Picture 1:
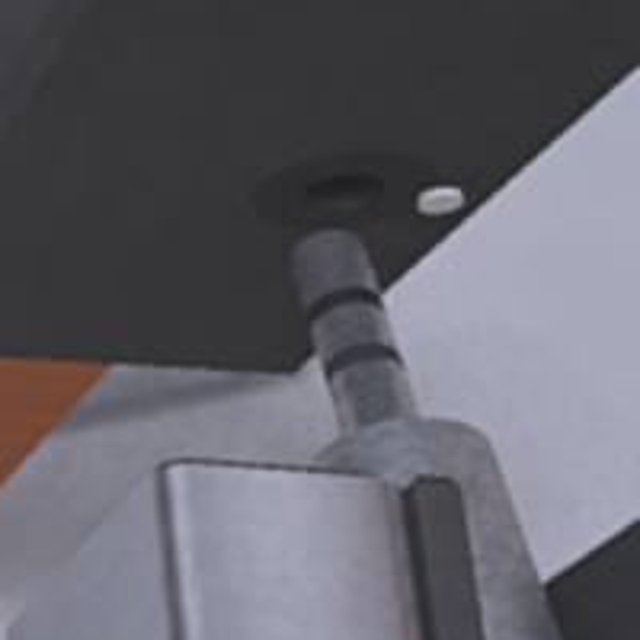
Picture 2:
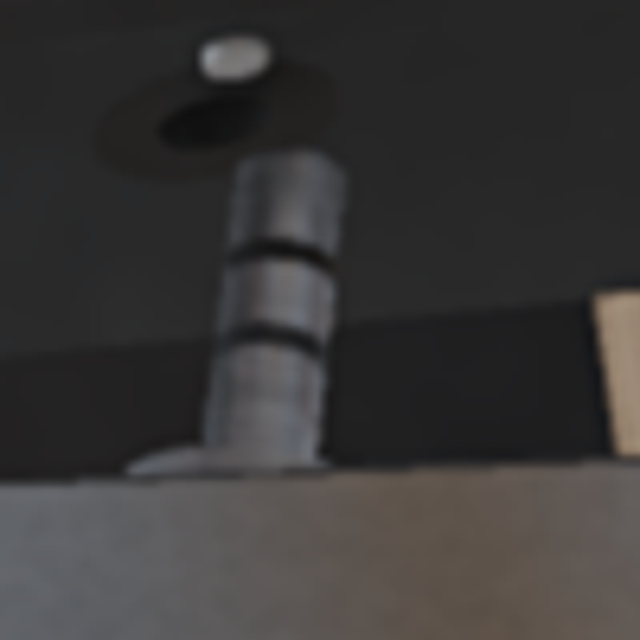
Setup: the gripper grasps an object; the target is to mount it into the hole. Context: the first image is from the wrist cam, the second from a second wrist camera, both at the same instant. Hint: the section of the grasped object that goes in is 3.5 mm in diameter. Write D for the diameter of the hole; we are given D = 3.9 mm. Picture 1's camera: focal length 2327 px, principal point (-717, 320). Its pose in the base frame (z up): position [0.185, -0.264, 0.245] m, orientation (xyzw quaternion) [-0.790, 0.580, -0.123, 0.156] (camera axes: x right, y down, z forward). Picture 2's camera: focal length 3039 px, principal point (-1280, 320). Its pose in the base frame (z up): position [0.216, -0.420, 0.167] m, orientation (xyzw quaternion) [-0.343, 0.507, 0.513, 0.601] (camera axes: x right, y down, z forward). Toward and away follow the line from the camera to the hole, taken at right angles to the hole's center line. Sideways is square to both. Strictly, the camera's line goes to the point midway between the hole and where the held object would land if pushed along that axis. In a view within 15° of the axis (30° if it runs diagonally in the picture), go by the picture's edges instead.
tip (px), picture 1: (323, 246)
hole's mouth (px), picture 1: (343, 191)
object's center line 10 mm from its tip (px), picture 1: (374, 403)
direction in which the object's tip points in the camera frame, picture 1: [0.04, -0.77, 0.64]
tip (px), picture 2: (292, 163)
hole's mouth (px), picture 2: (214, 122)
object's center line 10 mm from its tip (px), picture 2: (264, 401)
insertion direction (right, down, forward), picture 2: [0.02, -0.88, 0.47]
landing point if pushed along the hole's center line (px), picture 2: (280, 117)
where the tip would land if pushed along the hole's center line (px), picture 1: (319, 210)
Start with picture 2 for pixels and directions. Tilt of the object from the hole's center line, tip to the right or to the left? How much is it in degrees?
right, 16.0°
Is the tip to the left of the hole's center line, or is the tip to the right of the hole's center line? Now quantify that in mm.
right, 2.2 mm
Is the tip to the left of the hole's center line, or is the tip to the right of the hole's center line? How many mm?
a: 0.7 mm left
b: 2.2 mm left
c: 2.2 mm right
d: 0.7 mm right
c
